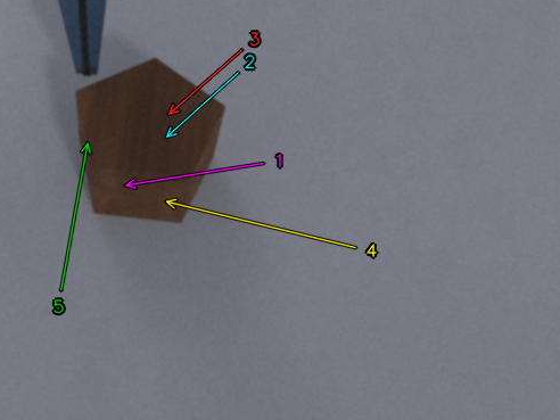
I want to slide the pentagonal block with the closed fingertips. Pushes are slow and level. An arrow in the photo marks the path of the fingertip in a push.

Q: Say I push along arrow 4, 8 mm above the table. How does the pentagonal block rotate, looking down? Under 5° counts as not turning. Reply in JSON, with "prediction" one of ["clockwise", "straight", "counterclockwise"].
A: {"prediction": "clockwise"}
